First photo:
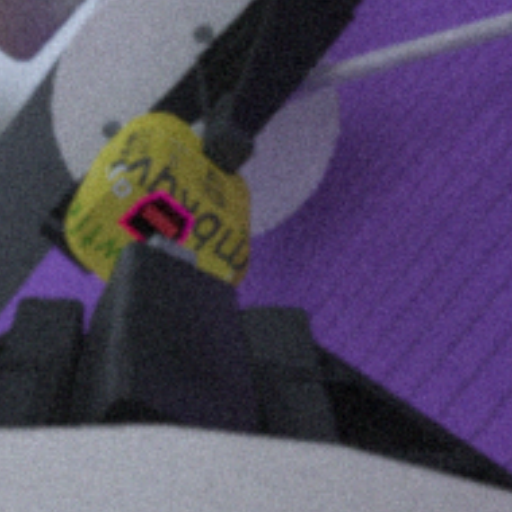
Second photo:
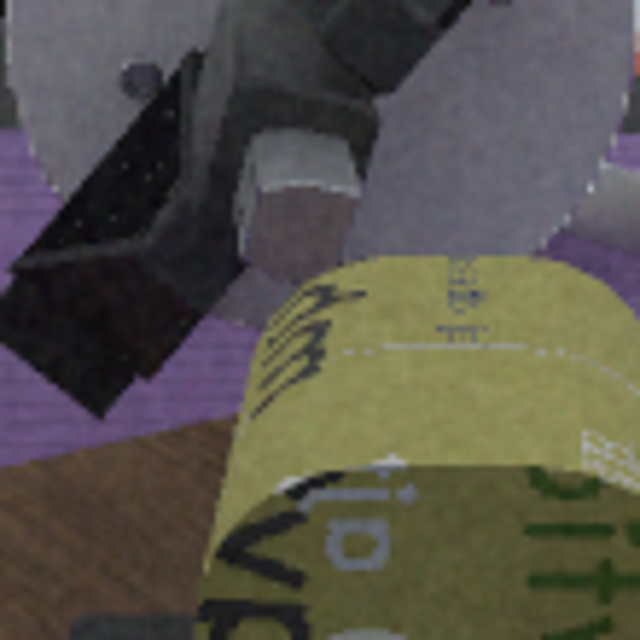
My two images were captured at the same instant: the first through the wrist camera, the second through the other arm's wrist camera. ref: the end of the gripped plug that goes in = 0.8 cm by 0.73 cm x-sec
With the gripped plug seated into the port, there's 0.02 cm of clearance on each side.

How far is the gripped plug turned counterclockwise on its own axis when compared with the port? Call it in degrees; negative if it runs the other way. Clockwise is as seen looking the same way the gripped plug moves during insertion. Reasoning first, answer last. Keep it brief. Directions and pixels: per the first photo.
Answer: Across its tip, its midline runs from [136, 253] to [192, 280]
Matched to the port, that would run from [141, 246] to [187, 287]
So it's rolled about 16° counterclockwise
Final answer: +16

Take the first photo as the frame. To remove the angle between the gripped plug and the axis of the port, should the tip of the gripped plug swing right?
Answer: Yes

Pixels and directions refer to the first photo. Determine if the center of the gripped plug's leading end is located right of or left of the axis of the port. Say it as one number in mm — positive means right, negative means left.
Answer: +2.2

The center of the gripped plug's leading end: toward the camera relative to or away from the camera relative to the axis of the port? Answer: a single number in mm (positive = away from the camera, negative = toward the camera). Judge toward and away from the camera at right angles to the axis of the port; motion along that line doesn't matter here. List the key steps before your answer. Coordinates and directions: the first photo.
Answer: The first photo: tip at [164, 267], port at [159, 223]
The second photo: tip at [299, 233], port at [387, 433]
Let g be the gap along the axis, d the offset away from the first photo's camera, and s the offset to the right in the first photo
s ≈ 2.2 mm
In the first photo it looks 5.2 mm out along the axis: 0.43 g + 0.9 d - 0.02 s = 5.2
In the second photo it looks 13.5 mm out along the axis: 0.47 g - 0.38 d - 0.8 s = 13.5
Solving: g = 26.8 mm, d = -7.0 mm
Final answer: -7.0

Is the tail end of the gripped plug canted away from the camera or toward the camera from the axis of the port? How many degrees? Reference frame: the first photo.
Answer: 8 deg toward

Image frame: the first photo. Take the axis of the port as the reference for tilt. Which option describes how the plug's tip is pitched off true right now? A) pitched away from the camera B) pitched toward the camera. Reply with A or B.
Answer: A
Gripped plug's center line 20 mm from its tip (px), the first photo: [162, 337]
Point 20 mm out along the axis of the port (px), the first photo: [143, 285]
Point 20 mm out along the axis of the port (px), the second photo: [396, 293]
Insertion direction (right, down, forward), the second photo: [-0.01, 0.23, -0.97]
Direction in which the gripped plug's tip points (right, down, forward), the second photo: [0.14, 0.23, -0.96]
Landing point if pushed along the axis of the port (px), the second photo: [262, 407]
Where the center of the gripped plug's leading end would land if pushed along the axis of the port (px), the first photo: [182, 186]

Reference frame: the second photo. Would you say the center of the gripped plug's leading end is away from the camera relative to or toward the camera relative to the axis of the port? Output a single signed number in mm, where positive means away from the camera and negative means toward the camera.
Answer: -0.6

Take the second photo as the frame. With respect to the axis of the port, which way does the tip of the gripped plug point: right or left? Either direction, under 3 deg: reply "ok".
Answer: Right
